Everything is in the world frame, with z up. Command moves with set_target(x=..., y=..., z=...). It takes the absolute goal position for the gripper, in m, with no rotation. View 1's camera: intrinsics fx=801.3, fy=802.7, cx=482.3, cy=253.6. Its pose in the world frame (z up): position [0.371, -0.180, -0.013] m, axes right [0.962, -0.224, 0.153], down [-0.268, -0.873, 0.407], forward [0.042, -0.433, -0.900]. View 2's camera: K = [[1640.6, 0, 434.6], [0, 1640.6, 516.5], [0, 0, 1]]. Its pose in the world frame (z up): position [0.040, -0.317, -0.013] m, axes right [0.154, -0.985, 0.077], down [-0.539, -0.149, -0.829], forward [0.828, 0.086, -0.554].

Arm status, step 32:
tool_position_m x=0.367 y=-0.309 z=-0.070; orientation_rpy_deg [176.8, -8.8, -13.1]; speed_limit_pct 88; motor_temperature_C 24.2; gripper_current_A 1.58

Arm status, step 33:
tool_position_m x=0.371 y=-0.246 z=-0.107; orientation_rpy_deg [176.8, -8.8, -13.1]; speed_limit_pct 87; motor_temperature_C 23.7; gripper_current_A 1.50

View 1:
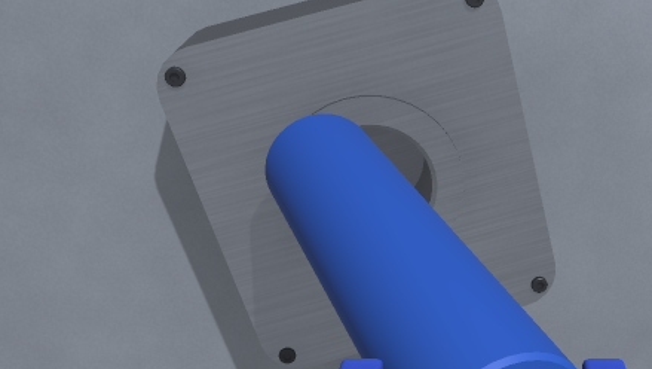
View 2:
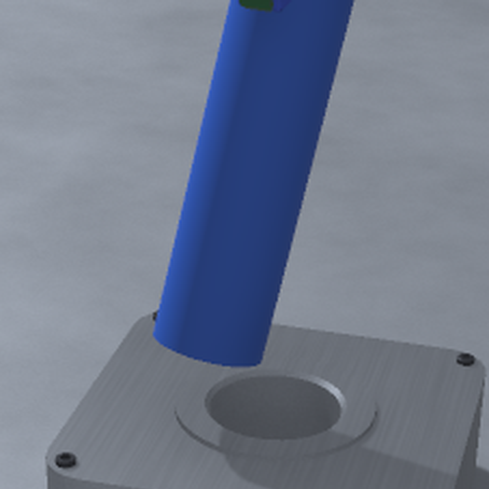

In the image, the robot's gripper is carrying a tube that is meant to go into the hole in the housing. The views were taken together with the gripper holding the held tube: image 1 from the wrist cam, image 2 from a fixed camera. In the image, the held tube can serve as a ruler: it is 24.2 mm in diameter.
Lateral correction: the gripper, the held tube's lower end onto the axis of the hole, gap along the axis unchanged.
set_target(x=0.379, y=-0.260, z=-0.107)
